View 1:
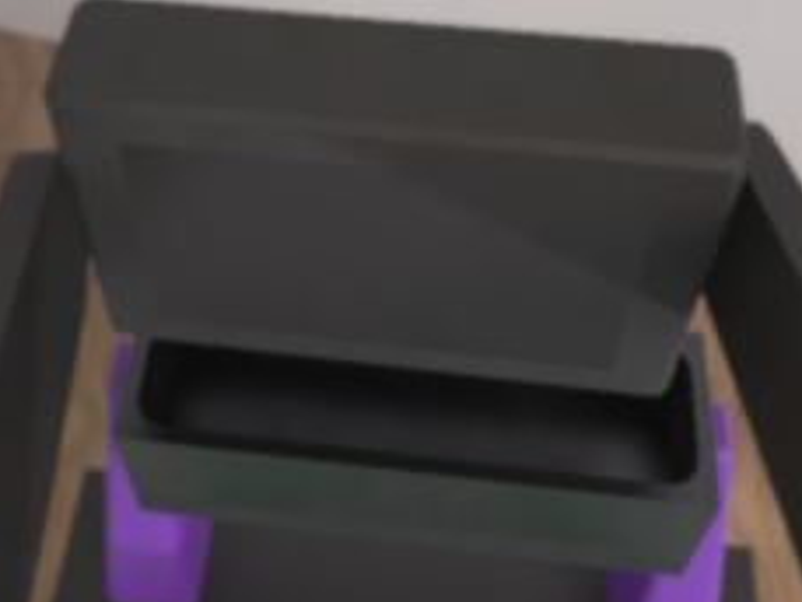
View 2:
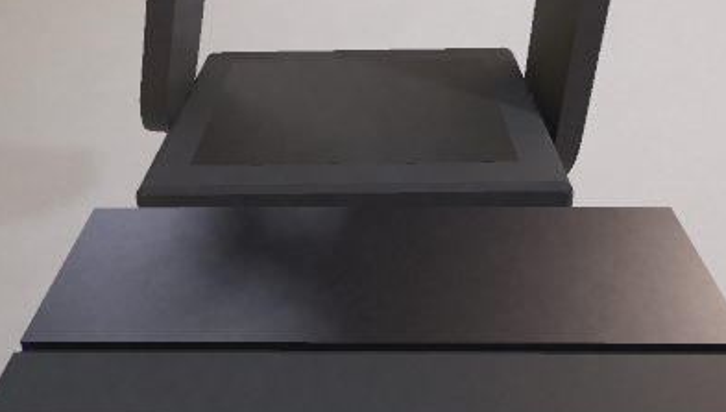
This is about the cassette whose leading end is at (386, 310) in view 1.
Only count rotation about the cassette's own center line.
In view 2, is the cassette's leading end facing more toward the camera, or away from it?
Toward
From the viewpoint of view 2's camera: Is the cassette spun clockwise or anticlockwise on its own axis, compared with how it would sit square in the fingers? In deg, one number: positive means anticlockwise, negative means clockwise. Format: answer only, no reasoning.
9.1
